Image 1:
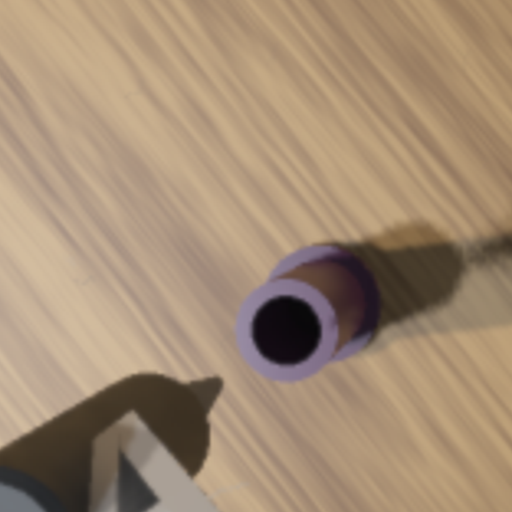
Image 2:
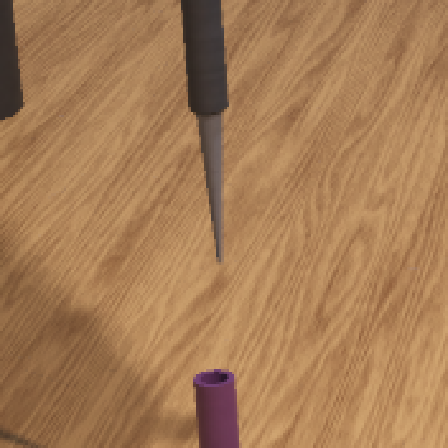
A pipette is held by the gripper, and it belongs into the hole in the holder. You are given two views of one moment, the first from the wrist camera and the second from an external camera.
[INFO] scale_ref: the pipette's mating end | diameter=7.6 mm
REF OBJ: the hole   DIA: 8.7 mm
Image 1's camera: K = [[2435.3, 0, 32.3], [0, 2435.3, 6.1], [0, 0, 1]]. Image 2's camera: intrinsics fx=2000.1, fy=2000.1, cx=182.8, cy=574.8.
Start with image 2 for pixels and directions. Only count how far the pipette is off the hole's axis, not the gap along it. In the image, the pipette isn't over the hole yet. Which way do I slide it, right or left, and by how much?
Left, 4.4 mm

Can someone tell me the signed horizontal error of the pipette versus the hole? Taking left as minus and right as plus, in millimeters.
+4.4 mm

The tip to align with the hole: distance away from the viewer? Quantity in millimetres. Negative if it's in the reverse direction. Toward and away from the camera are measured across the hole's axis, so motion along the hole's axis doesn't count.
1.2

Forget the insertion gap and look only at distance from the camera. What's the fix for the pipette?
Move it away from the camera.

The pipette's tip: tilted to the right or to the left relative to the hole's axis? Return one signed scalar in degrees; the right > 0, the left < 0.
0
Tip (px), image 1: [217, 383]
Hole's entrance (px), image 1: [286, 330]
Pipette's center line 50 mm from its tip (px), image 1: [141, 440]
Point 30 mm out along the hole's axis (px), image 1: [257, 352]
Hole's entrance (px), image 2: [214, 378]
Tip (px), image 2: [220, 262]
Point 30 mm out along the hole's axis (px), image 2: [206, 284]
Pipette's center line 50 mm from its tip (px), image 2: [207, 92]
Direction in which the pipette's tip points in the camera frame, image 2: [0.08, 0.87, 0.49]
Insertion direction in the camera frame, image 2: [0.08, 0.87, 0.49]
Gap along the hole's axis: 36.7 mm
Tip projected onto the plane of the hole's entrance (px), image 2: [229, 378]
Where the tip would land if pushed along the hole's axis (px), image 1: [256, 353]

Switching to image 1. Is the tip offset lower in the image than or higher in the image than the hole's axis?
Lower
